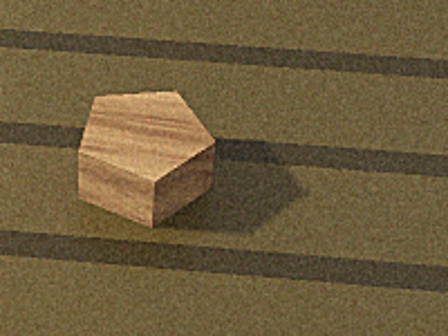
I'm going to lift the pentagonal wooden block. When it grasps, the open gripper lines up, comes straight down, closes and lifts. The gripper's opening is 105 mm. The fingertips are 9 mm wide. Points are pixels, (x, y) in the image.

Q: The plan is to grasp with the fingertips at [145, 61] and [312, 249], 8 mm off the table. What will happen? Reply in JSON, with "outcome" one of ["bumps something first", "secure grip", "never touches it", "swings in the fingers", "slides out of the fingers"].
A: {"outcome": "never touches it"}
